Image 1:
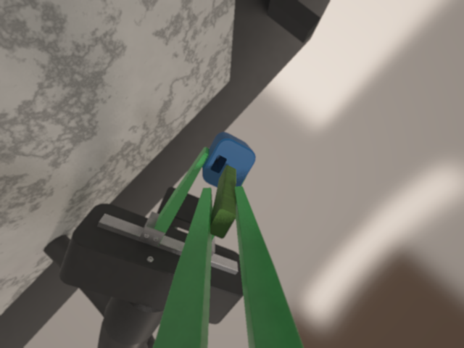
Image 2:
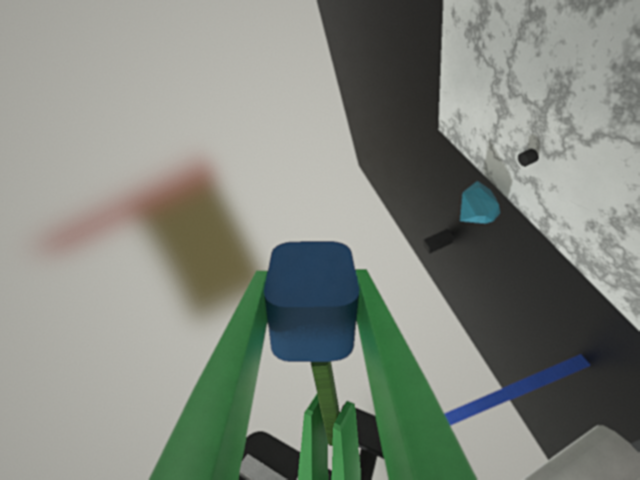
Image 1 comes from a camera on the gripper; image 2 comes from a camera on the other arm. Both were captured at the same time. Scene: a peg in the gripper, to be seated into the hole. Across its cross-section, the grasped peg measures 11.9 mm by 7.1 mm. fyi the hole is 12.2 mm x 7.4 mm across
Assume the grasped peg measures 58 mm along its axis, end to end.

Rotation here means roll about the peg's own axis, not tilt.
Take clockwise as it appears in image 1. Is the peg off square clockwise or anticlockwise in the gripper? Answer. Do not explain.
Clockwise
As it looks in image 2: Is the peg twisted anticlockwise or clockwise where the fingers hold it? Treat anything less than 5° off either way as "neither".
Anticlockwise
